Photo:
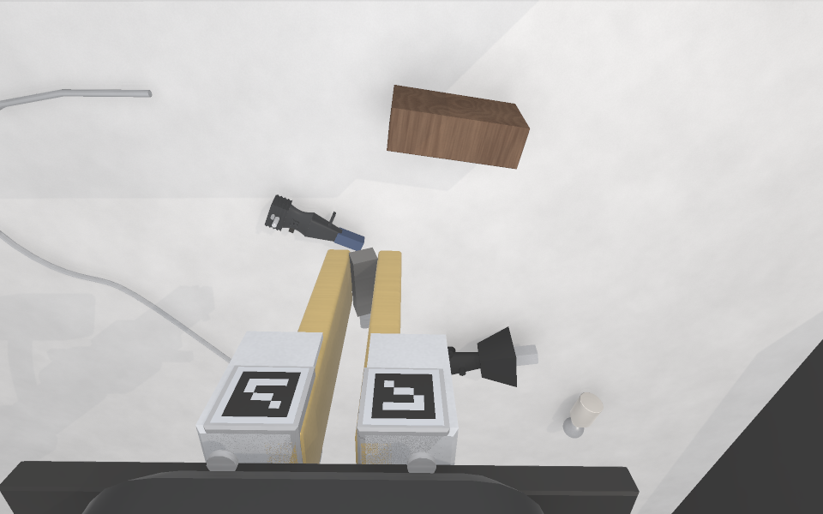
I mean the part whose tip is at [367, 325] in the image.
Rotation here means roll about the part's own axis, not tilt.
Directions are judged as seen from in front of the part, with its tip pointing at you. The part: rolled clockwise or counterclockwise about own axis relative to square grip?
clockwise

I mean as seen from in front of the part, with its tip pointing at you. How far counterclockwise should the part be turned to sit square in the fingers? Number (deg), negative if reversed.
+21
